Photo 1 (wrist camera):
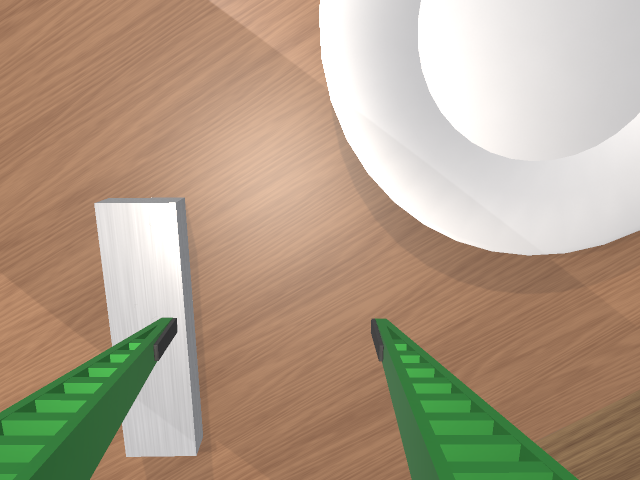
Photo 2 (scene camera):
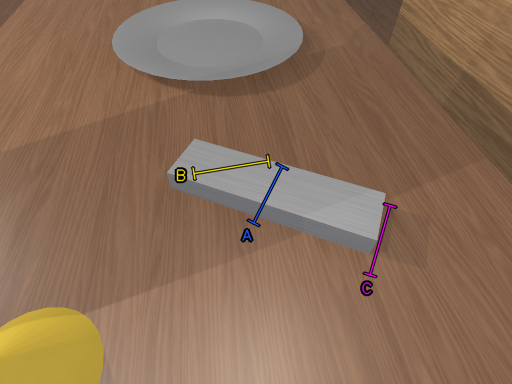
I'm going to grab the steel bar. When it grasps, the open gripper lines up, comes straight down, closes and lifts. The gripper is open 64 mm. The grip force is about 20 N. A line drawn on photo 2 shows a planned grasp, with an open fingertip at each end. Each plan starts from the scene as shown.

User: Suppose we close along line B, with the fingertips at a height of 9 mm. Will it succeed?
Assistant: No.

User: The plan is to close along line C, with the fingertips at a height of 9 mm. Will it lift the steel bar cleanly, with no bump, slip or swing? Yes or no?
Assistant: No
